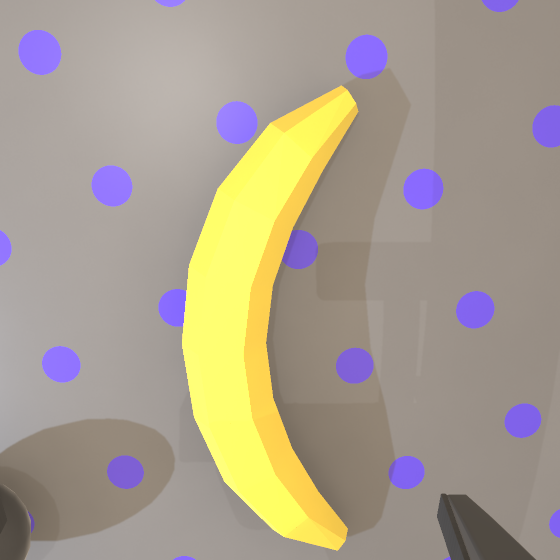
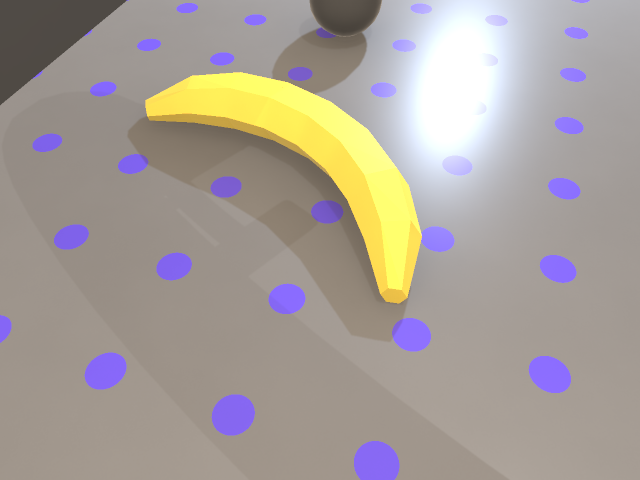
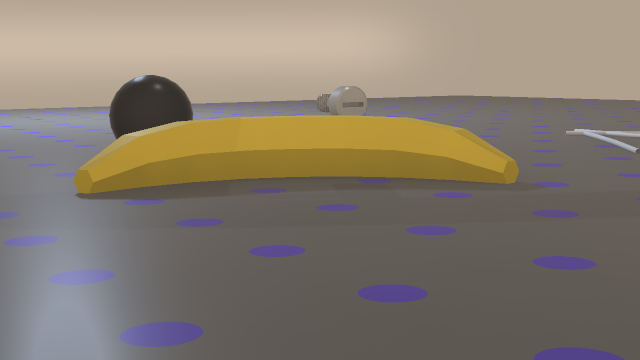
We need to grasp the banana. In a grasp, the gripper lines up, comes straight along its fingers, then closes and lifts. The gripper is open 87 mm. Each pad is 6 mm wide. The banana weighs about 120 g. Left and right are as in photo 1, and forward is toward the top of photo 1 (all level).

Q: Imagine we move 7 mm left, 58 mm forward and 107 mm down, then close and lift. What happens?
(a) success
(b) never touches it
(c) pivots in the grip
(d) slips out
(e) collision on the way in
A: d
